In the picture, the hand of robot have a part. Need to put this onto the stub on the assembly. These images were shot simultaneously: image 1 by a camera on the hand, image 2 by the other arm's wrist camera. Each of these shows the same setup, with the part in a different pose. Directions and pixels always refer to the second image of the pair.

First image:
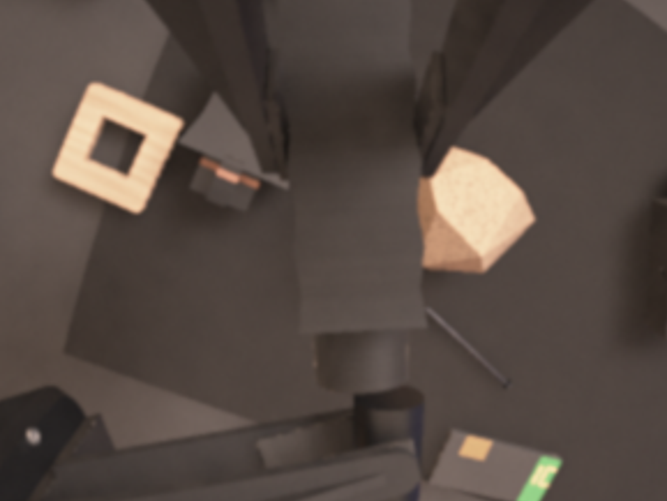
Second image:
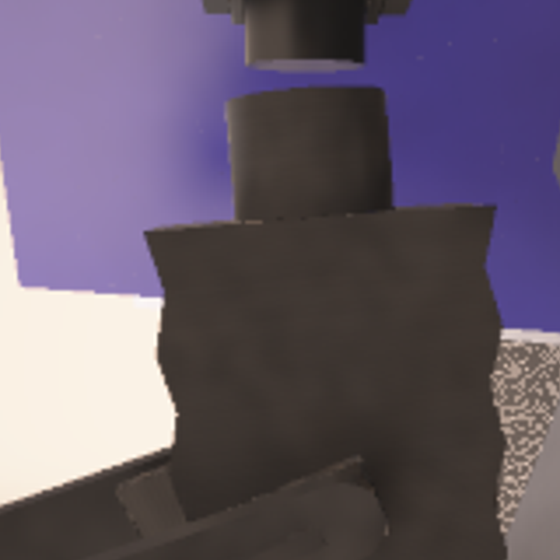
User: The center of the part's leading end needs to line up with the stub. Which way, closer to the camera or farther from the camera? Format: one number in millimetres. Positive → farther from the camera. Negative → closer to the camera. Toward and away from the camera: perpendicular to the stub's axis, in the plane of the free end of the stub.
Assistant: 6.4
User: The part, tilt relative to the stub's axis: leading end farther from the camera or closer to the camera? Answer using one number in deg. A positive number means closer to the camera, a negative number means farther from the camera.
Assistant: -2
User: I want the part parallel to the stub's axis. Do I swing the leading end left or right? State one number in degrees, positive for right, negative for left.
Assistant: 5
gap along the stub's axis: 4.8 mm

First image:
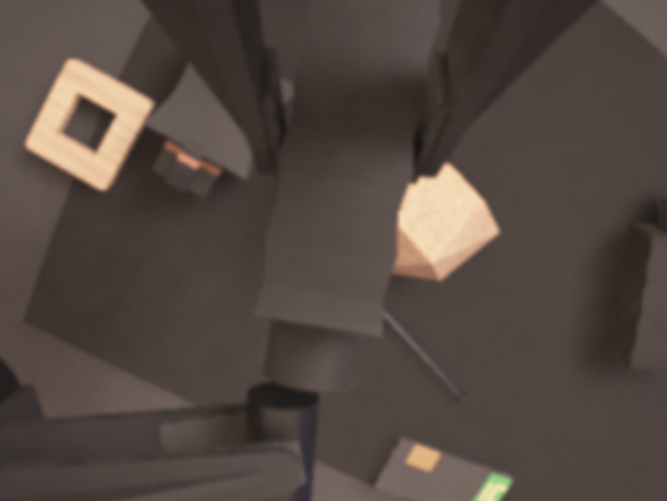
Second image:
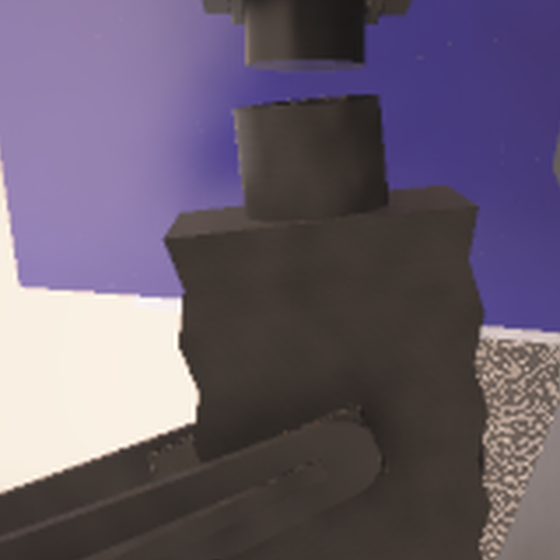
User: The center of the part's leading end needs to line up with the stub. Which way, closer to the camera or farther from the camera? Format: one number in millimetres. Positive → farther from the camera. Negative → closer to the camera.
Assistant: -5.3
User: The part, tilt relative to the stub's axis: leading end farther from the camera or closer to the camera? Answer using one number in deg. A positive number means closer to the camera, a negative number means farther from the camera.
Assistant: 6
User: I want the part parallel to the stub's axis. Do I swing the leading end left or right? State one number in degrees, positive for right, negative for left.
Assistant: 6
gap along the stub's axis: 4.7 mm

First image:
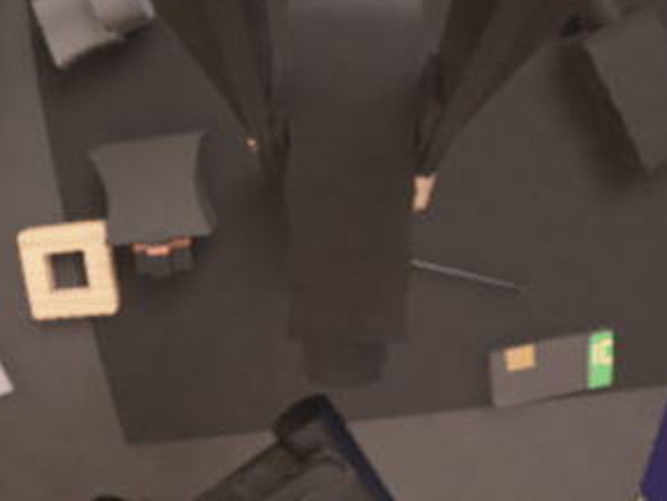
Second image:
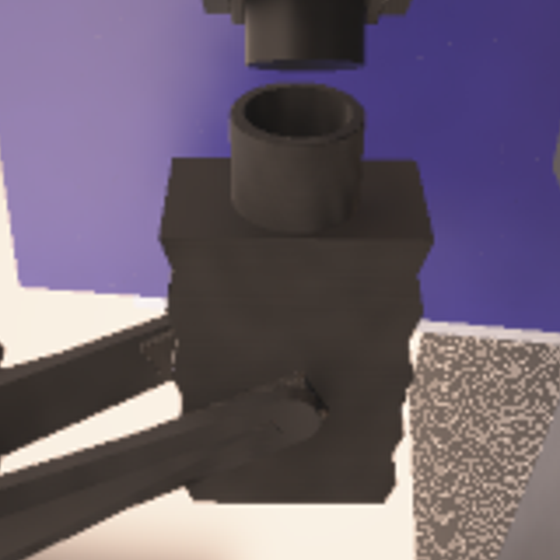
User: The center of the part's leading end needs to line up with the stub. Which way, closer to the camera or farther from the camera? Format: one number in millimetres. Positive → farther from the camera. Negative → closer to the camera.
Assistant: -15.9
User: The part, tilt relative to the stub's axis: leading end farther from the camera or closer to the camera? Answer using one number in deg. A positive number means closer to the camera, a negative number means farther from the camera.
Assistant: 31
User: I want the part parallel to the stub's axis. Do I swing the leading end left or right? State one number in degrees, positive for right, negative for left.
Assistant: -1
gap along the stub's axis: 5.7 mm

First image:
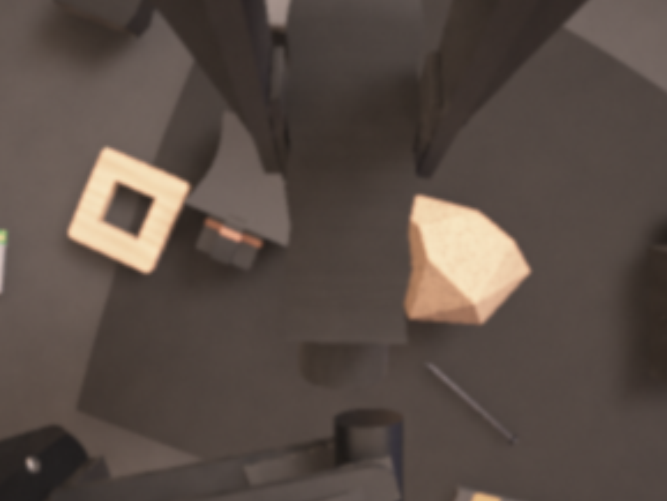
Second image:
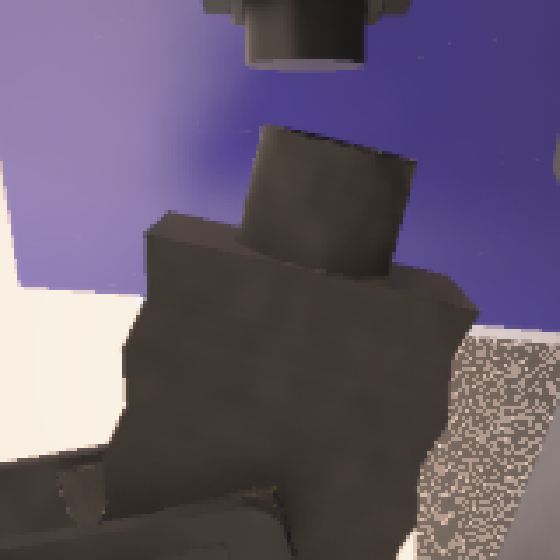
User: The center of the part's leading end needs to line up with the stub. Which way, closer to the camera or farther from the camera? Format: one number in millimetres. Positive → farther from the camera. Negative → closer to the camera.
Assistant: 5.6
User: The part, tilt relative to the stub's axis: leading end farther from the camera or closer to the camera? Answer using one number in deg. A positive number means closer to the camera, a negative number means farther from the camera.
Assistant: 3
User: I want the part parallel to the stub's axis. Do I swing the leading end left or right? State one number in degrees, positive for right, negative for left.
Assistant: -13
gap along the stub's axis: 11.1 mm

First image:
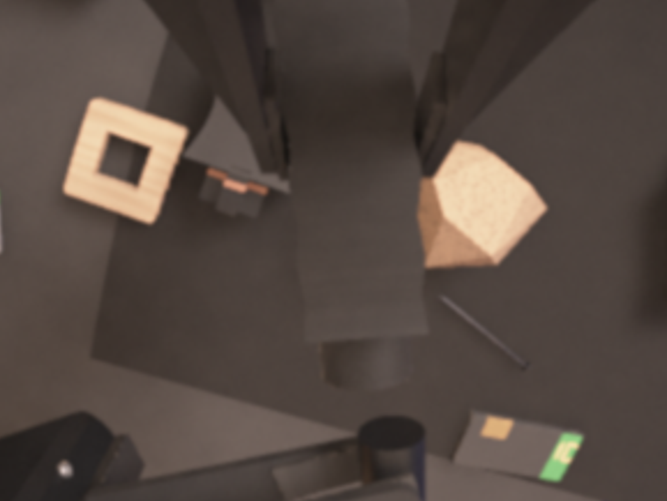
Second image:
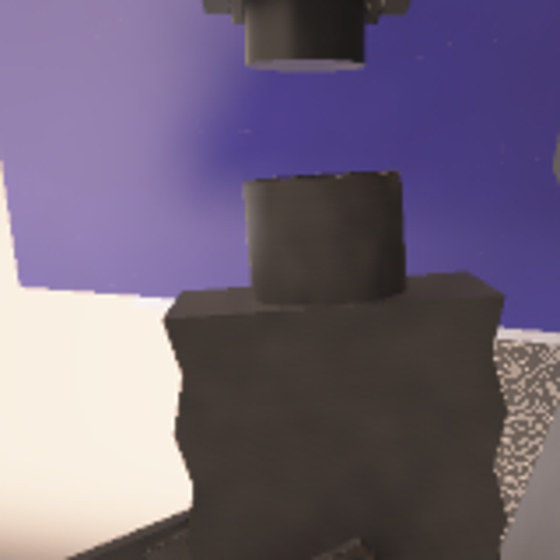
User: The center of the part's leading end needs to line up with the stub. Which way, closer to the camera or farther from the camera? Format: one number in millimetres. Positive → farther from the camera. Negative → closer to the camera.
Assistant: 5.2
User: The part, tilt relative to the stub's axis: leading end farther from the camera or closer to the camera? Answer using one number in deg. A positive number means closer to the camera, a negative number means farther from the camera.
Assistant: 0
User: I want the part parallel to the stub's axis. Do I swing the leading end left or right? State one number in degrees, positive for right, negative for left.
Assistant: 4
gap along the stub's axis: 15.8 mm

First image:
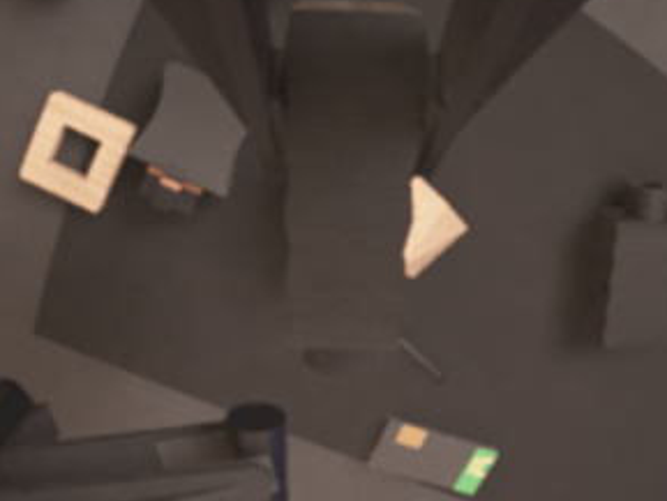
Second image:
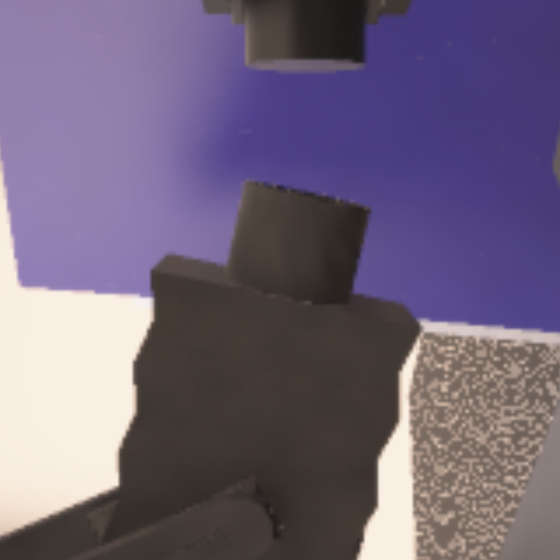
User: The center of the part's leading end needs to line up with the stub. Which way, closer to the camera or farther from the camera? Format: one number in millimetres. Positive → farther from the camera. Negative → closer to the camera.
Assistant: -23.1
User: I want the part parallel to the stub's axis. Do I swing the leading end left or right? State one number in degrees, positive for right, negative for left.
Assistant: -12
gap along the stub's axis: 19.4 mm
